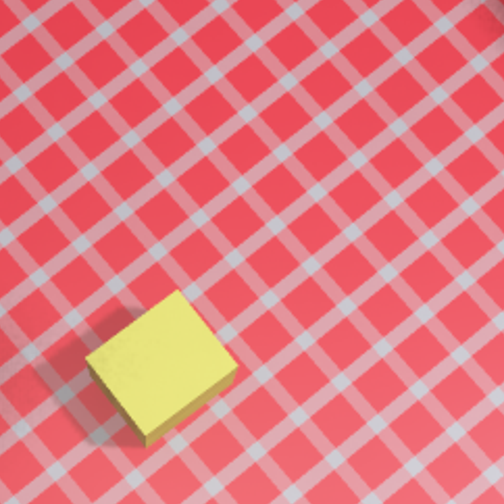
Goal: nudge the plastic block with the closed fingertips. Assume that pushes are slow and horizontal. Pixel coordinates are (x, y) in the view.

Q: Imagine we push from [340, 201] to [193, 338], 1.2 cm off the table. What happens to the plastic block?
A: It slides along with almost no turn.
